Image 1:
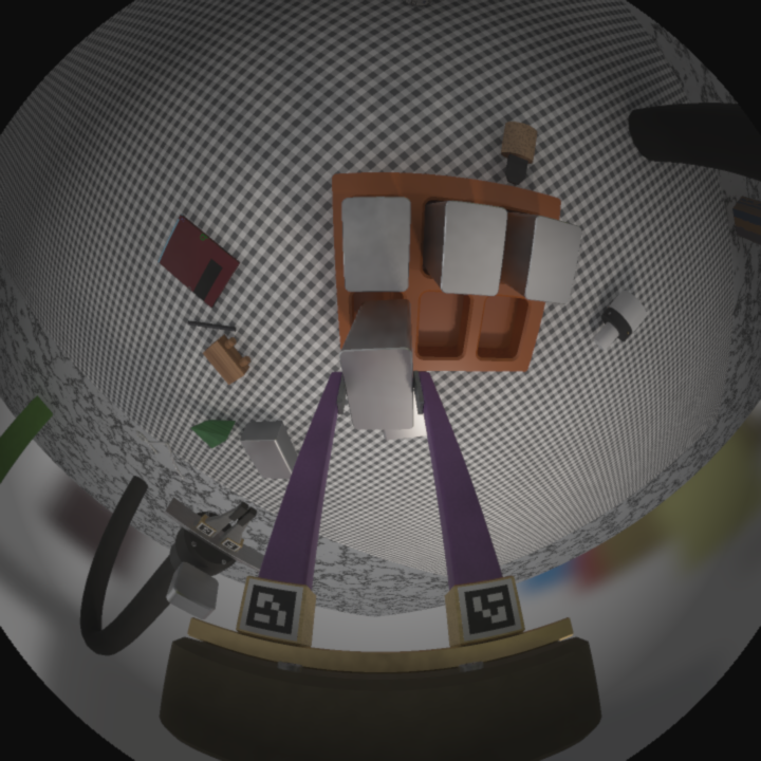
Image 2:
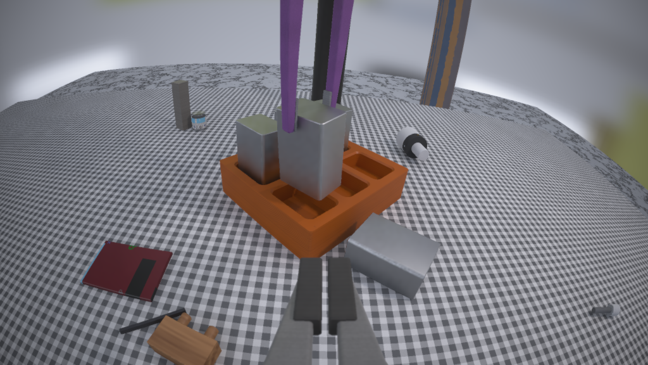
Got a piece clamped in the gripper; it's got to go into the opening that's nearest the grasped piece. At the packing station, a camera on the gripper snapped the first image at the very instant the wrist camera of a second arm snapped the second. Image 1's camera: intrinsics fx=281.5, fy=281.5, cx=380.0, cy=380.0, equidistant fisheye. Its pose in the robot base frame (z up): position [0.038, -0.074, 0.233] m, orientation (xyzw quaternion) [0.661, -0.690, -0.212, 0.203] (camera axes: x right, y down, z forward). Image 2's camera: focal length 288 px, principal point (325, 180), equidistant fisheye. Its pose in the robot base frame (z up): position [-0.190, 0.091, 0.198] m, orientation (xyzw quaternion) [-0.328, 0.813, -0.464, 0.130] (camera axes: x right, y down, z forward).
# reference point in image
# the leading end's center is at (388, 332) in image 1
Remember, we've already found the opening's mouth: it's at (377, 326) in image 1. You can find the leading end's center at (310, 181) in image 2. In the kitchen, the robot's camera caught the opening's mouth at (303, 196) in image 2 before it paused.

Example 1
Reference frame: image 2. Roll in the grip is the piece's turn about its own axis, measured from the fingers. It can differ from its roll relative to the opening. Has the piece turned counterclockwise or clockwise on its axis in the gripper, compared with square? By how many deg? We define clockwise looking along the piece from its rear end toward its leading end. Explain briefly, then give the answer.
Across its leading end, its midline runs from (291, 172) to (330, 192)
Square in the fingers, that would run from (293, 171) to (329, 193)
So it's rolled about 5° counterclockwise
=> counterclockwise, 5 deg
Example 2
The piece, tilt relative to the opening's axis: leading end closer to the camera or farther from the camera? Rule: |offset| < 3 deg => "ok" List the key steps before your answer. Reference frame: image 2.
If it were straight, the piece would be seen about 57° from end-on
It's seen about 53° from end-on
Its rear end leans 57 - 53 = 4° closer to the camera, so its leading end points farther from the camera
=> farther
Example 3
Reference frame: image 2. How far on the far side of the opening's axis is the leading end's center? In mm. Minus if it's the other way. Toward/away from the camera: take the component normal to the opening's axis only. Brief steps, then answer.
Image 2: leading end at (310, 181), opening at (303, 196)
Image 1: leading end at (388, 332), opening at (377, 326)
Let g be the gap along the axis, d the offset away from image 2's camera, and s the offset to the right in image 2
s ≈ 4.8 mm
In image 2 it looks 13.8 mm out along the axis: 0.81 g + 0.59 d - 0.01 s = 13.8
In image 1 it looks 4.4 mm out along the axis: 0.39 g - 0.66 d + 0.64 s = 4.4
Solving: g = 13.0 mm, d = 5.7 mm
=> +5.7
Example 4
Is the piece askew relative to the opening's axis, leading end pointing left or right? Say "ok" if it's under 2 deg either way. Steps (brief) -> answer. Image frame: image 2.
Leading end at (310, 181)
50 mm back along its center line: (310, 132)
If it were straight, that would be at (314, 131)
The difference has a component of 3.6 px left
At about 1.21 px/mm, that's 3.6 / 1.21 = 3.0 mm
Its rear end leans asin(3.0 / 50) = 3° that way, so its leading end points right
=> right
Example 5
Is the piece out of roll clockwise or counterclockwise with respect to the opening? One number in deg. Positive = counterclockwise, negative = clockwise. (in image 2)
+5
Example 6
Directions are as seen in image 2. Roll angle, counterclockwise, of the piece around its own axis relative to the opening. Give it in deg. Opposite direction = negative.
+5
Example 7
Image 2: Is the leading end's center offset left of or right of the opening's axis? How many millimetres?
right, 4.8 mm
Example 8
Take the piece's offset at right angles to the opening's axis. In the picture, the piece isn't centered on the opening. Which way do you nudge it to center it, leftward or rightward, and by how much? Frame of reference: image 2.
Leftward, 4.8 mm
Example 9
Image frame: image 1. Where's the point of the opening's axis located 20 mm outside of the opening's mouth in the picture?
(377, 338)
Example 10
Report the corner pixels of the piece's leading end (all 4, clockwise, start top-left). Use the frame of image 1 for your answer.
(361, 302), (409, 299), (412, 361), (369, 363)
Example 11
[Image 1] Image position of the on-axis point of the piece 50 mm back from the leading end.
(382, 371)
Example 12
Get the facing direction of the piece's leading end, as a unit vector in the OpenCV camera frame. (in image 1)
[0.09, -0.56, 0.82]
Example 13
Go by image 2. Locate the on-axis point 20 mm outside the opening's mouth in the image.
(305, 178)
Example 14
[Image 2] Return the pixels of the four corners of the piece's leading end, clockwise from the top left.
(279, 179), (302, 165), (341, 184), (319, 201)
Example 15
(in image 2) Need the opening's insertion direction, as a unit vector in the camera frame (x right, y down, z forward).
[-0.09, 0.84, 0.54]
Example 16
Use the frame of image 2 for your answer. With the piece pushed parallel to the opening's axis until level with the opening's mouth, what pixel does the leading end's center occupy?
(309, 193)
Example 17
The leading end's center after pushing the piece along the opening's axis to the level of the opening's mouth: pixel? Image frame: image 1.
(387, 325)
